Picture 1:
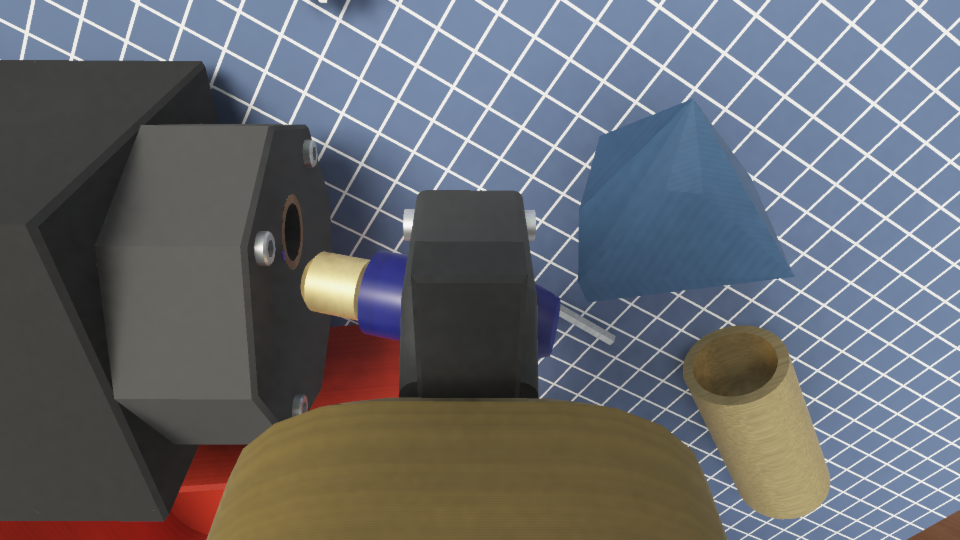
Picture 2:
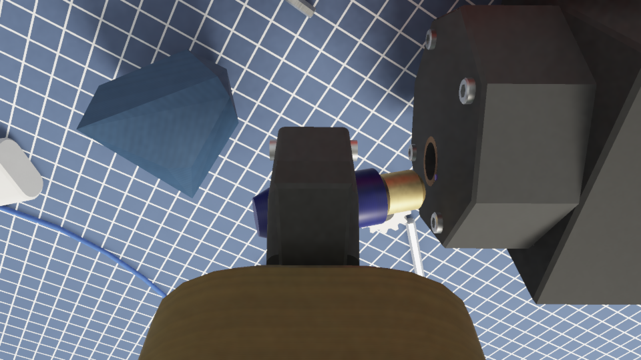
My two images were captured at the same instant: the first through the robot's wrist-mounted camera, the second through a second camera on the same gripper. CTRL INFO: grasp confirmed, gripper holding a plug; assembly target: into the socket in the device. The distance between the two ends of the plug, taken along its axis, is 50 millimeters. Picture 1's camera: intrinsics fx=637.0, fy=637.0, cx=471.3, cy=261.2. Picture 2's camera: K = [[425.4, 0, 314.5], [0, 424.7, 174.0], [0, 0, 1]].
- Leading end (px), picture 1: (311, 279)
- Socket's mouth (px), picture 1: (292, 232)
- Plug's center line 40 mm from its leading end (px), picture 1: (503, 317)
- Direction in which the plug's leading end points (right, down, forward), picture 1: [-0.96, -0.17, 0.22]
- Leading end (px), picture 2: (418, 188)
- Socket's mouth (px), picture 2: (430, 161)
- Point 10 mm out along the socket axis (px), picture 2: (400, 161)
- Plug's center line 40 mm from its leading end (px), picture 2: (290, 211)
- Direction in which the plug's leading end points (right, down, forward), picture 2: [0.96, -0.15, 0.23]
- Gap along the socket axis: 0.74 cm
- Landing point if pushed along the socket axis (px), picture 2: (442, 188)
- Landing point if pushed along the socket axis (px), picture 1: (274, 279)
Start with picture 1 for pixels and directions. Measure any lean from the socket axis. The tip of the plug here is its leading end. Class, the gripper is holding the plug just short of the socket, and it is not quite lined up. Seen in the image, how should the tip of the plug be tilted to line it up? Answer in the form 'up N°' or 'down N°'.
down 9.3°
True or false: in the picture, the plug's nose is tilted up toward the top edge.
True
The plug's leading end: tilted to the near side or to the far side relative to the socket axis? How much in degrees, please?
Far side, 13.3 degrees
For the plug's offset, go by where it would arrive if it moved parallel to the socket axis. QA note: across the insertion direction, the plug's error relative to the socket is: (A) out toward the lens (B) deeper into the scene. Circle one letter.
A
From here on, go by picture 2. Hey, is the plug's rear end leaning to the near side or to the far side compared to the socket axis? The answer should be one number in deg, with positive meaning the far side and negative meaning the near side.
-13.5
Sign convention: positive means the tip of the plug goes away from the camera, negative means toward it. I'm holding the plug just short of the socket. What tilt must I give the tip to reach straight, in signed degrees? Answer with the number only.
-13.5
